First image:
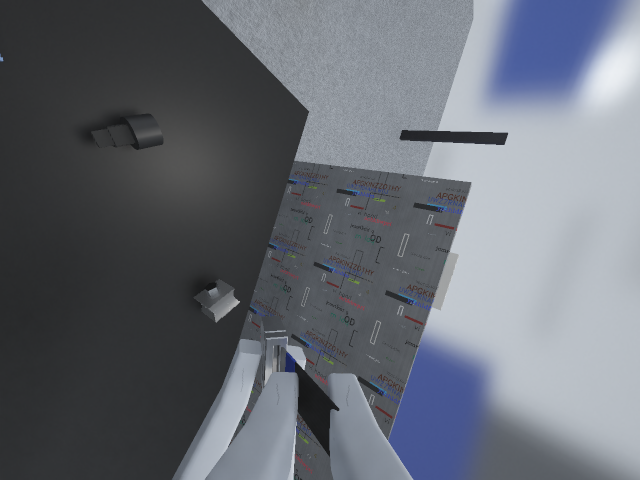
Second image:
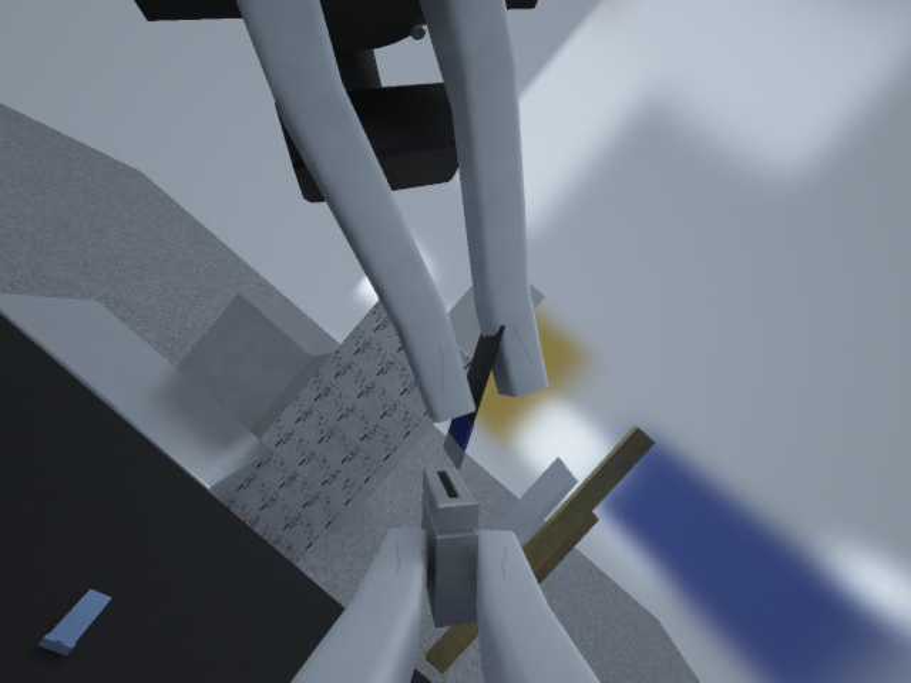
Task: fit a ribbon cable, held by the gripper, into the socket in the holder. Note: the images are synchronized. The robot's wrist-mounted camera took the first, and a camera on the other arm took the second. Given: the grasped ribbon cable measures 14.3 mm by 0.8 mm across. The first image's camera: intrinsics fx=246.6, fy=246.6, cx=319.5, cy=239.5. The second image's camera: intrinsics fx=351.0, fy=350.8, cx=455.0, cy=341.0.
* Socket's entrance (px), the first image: (275, 366)
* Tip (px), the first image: (281, 366)
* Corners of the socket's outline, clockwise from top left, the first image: (273, 346), (279, 345), (277, 386), (271, 387)
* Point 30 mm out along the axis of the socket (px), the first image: (290, 430)
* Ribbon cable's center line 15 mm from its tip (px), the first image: (302, 392)
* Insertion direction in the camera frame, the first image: [-0.29, -0.05, 0.95]
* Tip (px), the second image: (450, 457)
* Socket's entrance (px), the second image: (447, 482)
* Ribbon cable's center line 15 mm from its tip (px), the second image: (470, 395)
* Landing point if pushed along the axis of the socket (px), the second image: (450, 478)
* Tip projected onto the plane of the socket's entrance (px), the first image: (279, 359)
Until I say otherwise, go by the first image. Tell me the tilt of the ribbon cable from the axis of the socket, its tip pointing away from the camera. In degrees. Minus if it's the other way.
-8
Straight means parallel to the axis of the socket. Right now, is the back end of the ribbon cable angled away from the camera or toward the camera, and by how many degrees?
Away from the camera, 8 degrees
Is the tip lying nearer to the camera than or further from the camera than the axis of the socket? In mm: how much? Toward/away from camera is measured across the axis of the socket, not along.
2.2 mm nearer
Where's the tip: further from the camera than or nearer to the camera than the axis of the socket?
Nearer
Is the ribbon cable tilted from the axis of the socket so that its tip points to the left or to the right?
Left
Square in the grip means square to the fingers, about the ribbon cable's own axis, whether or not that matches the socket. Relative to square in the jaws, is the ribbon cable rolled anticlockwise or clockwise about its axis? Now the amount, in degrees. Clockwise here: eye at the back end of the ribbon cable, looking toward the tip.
2° clockwise
